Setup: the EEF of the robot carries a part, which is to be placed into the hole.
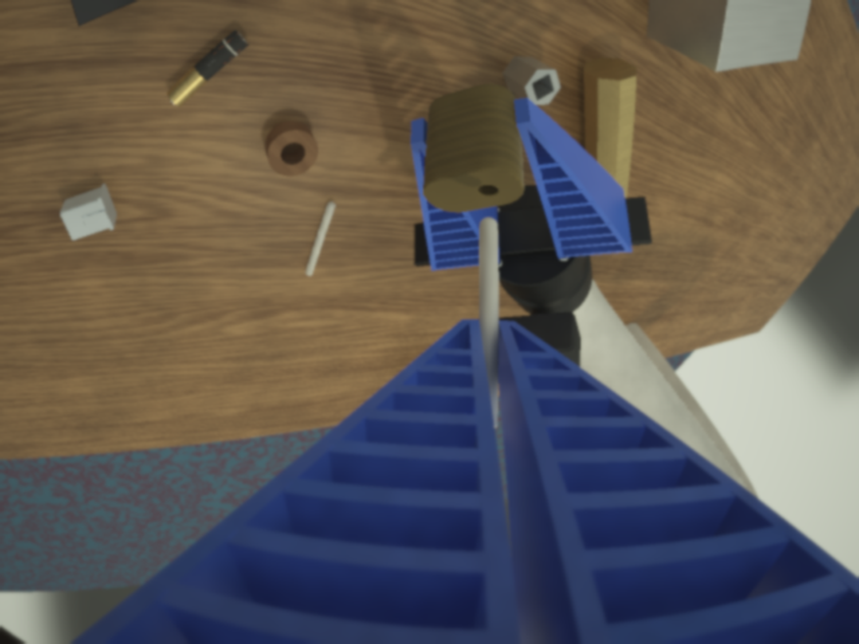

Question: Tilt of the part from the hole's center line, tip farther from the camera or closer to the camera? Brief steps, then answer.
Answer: If it were straight, the part would be seen about 61° from end-on
It's seen about 59° from end-on
Its back end leans 61 - 59 = 2° closer to the camera, so its tip points farther from the camera
Answer: farther
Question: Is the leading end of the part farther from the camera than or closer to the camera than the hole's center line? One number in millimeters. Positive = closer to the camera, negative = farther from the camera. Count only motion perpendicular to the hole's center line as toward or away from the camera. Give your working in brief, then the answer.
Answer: Tip at [488, 218], hole at [488, 190]
Gap along the axis ≈ 10.1 mm
Pushed straight in, it lands at [488, 188]
Its miss has a component of 2.7 px closer to the camera
Scale that way ≈ 1.85 px/mm
Offset = 2.7 / 1.85 = 1.5 mm
Answer: 1.5
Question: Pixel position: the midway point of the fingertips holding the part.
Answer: [487, 336]
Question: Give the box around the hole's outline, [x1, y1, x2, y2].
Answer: [478, 185, 498, 196]
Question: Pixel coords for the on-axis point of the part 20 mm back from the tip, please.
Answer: [488, 285]
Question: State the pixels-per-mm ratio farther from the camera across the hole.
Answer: 1.8
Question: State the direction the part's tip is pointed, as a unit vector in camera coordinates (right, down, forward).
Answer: [0.05, -0.95, 0.30]
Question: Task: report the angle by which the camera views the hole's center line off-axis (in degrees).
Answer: 58
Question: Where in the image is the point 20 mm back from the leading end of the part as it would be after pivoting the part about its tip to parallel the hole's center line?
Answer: [487, 286]
